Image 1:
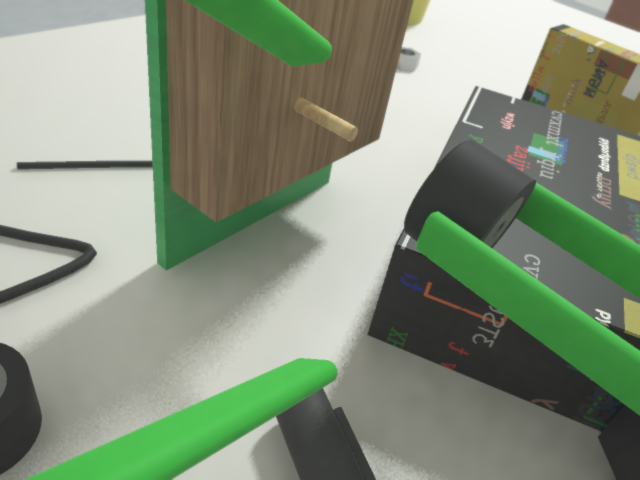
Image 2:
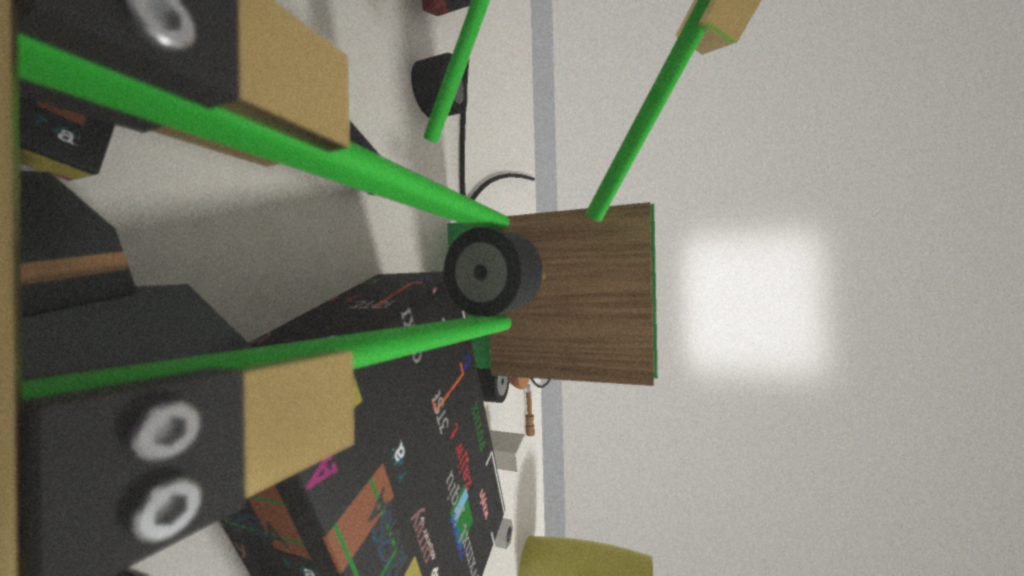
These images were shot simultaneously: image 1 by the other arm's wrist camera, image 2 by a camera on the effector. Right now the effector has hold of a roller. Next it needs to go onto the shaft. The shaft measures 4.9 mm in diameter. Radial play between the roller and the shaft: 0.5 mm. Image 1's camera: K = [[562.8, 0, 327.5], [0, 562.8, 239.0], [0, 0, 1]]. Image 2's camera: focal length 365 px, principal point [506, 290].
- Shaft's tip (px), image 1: [353, 134]
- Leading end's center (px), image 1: [438, 186]
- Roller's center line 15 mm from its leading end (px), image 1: [481, 217]
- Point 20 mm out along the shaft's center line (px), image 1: [404, 162]
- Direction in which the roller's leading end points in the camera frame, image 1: [-0.73, -0.59, 0.34]
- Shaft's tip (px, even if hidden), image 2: [529, 276]
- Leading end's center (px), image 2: [506, 271]
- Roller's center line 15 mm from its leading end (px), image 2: [488, 272]
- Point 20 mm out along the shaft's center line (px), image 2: [517, 277]
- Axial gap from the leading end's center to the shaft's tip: 33.9 mm
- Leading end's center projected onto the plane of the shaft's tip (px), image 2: [529, 270]
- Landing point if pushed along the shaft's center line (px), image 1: [347, 136]

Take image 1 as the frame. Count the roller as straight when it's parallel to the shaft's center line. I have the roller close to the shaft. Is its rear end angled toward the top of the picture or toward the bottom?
Bottom

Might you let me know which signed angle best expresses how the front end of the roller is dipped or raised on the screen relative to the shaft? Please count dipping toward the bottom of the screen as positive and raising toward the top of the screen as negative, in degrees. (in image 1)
-6°

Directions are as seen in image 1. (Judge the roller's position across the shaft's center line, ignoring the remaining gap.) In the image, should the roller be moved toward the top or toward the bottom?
Top

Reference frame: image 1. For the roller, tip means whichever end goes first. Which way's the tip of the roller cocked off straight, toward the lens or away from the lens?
Toward

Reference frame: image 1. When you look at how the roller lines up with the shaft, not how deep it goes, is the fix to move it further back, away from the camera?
Yes

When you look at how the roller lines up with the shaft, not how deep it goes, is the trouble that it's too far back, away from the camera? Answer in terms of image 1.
No

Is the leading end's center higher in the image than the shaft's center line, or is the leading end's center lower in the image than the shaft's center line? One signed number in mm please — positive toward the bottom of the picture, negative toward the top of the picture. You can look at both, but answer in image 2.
-2.8
